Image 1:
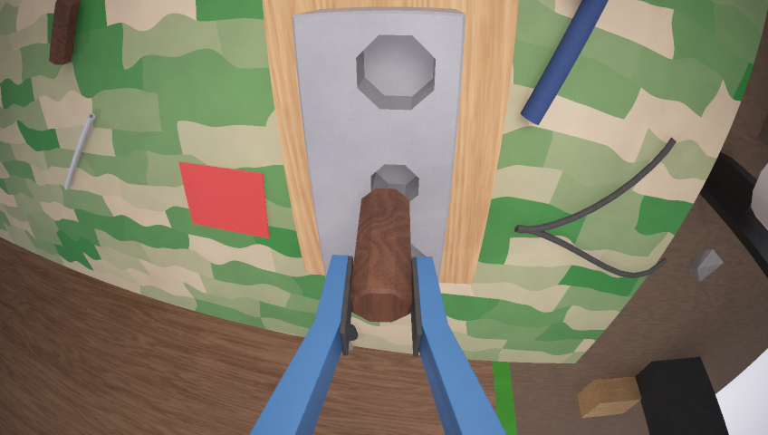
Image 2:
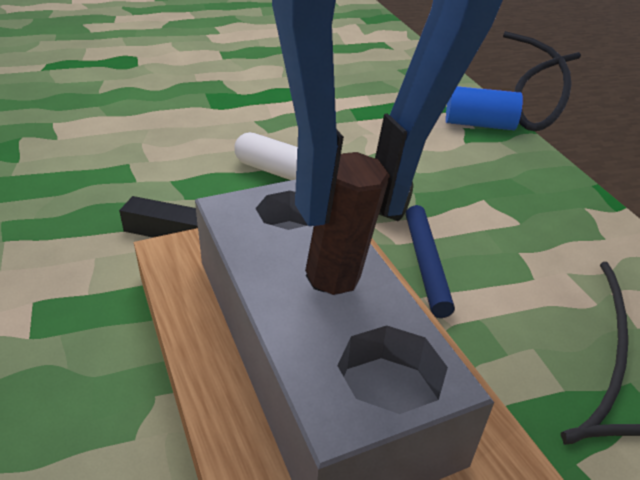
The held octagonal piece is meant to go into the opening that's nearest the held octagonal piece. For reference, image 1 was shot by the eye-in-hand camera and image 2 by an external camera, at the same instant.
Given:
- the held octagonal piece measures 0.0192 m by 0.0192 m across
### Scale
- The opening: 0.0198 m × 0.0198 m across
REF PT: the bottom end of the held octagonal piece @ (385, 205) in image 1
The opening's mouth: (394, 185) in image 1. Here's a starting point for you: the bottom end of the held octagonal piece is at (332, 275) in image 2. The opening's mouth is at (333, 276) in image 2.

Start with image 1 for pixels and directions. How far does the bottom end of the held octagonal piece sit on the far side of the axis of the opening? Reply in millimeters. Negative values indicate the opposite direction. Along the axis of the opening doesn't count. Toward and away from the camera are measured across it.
6

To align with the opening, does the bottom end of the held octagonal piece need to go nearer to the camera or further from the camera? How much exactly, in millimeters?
6 mm nearer

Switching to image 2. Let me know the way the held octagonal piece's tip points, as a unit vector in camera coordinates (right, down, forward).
[-0.15, 0.72, 0.67]

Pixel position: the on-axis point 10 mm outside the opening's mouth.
(334, 256)

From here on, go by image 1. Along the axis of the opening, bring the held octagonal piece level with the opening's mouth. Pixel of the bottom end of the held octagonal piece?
(386, 197)

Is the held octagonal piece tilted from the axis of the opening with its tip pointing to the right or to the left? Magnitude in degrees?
4 deg left

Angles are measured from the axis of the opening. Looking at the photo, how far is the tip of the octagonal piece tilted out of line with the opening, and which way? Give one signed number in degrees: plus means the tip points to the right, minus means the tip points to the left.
-4°

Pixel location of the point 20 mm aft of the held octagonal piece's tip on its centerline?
(383, 241)

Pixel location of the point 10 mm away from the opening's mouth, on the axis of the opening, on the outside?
(392, 199)

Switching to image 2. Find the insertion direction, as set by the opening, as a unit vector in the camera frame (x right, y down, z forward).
[-0.04, 0.78, 0.62]

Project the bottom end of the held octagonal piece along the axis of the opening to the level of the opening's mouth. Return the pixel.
(331, 287)

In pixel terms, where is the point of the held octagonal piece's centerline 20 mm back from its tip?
(341, 236)

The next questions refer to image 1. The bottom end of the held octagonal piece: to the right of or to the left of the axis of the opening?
left
